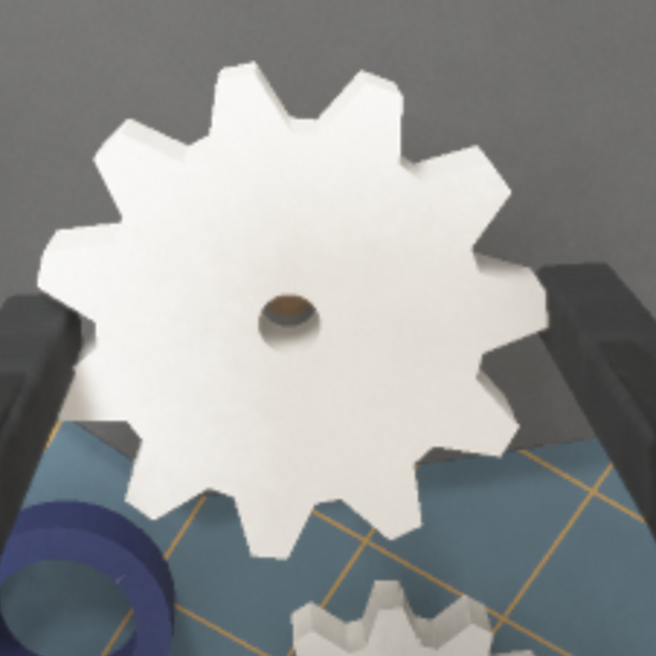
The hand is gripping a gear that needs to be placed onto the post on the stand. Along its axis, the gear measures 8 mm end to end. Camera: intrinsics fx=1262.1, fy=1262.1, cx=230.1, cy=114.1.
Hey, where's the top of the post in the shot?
x=288, y=295

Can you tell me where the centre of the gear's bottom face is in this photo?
x=288, y=298

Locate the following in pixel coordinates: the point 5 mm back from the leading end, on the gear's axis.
x=289, y=314

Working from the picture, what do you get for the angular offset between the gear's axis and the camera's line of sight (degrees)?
19 deg

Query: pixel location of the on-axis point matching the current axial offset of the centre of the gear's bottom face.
x=288, y=299

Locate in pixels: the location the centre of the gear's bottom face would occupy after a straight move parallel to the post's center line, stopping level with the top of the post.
x=288, y=294

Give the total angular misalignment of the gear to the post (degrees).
0 deg
